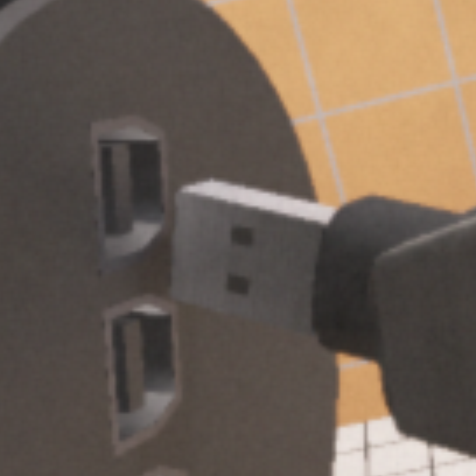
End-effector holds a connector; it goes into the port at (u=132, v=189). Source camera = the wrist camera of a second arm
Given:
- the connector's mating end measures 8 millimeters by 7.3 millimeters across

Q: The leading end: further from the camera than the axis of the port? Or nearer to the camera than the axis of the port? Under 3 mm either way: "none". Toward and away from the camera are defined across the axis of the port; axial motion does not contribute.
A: further

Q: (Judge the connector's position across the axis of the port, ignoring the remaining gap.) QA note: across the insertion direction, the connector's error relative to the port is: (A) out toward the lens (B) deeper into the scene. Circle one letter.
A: B

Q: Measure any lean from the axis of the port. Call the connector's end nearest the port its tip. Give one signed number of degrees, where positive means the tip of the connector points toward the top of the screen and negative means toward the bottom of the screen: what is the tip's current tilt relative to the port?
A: 10.5

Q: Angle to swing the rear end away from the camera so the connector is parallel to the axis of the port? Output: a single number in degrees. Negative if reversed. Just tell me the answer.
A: +1.2

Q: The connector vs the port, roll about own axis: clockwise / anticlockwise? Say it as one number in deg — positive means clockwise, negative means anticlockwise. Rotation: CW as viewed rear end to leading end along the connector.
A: -0.5

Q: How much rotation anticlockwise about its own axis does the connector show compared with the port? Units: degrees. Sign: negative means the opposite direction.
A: +0.5

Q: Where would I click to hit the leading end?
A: [198, 234]

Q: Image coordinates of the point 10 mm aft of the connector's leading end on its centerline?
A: [319, 264]

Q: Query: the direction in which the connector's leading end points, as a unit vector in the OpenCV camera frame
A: [-0.86, -0.20, 0.48]

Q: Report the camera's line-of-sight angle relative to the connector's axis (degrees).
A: 60.4°

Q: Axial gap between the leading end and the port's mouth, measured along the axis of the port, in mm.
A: 2.4 mm

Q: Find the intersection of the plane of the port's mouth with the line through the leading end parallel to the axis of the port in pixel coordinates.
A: [170, 233]
